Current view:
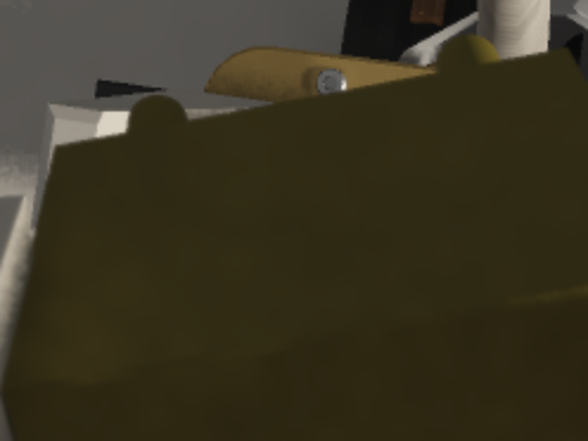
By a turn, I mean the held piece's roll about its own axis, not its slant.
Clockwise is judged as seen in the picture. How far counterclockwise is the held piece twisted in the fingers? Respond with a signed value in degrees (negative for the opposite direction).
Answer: 9
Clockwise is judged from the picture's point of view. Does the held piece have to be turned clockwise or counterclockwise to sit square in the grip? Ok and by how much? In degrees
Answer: Clockwise, 9°
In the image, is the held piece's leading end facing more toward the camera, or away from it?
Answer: Away
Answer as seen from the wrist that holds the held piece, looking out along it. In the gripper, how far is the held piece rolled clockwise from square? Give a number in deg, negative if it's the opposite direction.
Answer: -9
